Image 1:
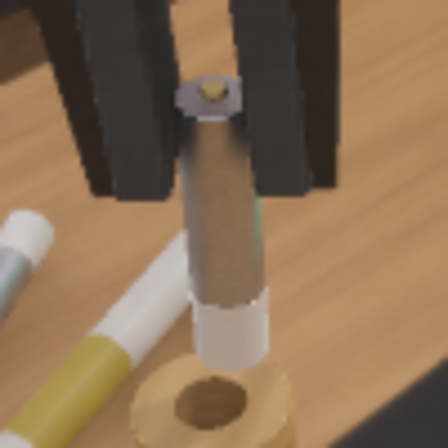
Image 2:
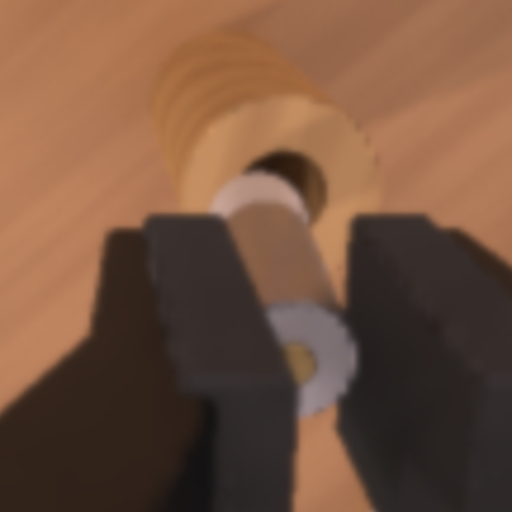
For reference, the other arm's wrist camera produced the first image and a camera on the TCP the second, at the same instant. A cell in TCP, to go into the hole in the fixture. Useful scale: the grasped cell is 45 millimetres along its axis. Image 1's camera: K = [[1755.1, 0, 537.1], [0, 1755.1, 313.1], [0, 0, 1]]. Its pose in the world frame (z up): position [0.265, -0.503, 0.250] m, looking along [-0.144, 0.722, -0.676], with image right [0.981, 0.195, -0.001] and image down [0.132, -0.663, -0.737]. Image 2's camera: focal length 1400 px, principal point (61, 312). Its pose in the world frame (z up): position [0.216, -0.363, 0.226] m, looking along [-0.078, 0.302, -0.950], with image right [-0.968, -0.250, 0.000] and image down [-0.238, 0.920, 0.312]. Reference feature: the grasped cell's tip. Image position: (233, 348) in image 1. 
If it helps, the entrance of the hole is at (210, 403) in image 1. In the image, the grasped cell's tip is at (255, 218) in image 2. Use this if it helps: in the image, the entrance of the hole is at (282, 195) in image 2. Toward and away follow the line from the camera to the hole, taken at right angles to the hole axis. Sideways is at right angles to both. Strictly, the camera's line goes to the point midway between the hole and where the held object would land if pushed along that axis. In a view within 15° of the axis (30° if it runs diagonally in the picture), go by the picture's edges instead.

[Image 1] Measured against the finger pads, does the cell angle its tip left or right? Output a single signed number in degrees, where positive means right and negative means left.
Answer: -3
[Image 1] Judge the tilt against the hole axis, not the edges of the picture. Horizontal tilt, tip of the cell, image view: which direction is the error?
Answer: Left
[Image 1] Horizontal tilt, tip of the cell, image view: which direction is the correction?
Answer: Right
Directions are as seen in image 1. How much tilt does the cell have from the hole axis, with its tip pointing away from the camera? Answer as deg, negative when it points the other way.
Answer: -1
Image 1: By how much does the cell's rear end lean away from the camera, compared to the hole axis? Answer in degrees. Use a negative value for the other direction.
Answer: 1
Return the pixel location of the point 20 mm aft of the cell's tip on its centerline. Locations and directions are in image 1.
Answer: (224, 241)
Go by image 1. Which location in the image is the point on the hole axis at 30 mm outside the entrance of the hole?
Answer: (183, 249)
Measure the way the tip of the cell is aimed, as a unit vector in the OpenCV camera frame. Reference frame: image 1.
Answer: [-0.06, 0.75, 0.66]
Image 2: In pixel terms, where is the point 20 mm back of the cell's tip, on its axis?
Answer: (270, 272)
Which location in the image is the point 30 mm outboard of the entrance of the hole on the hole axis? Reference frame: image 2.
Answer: (327, 265)
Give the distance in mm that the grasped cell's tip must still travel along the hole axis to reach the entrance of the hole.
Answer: 10.9 mm
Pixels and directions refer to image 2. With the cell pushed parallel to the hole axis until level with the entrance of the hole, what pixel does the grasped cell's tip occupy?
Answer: (243, 195)
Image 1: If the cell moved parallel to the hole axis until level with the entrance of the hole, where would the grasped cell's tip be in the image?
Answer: (241, 401)
